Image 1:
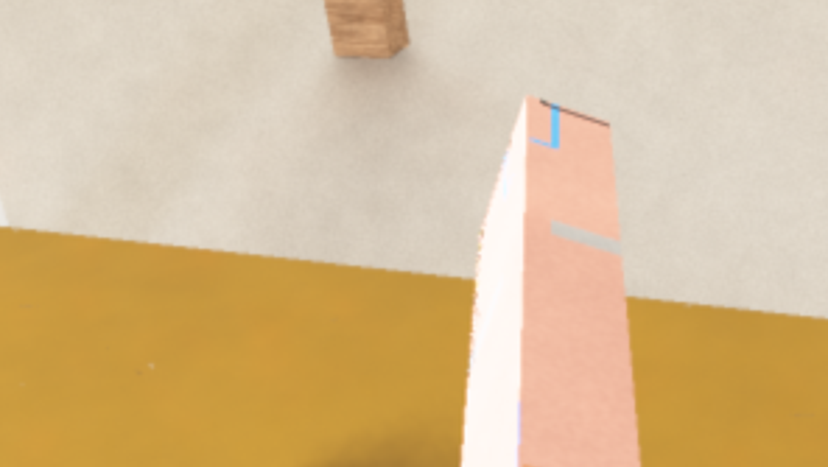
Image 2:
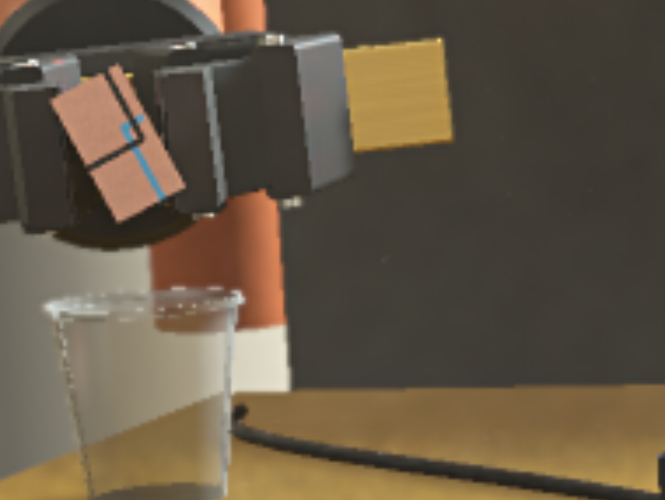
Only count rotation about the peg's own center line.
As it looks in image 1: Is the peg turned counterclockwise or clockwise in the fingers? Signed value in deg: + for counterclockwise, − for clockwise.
-22
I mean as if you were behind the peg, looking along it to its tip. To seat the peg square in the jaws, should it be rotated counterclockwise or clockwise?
counterclockwise
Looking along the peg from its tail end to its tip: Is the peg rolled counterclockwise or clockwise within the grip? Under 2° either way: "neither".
clockwise
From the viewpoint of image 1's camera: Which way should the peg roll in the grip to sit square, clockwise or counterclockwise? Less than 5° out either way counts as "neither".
counterclockwise
